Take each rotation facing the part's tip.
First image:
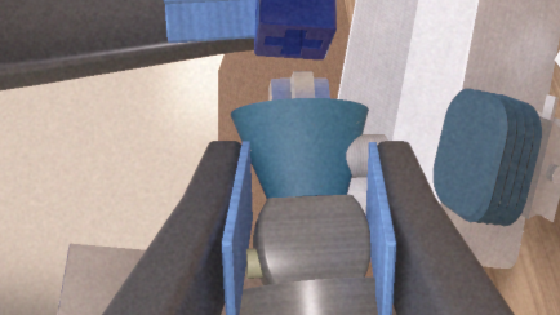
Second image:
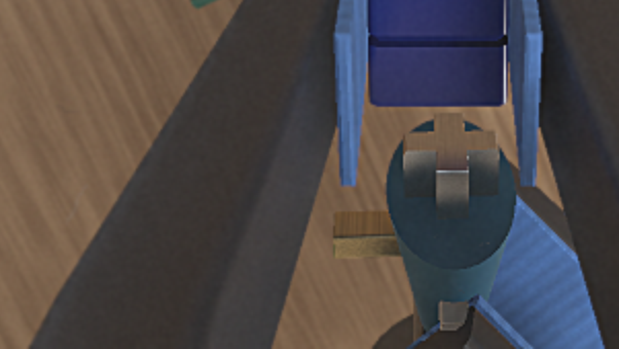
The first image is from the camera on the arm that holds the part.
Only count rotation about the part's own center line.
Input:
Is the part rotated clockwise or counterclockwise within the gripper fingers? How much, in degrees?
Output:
counterclockwise, 10°
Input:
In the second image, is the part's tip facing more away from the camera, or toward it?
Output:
toward
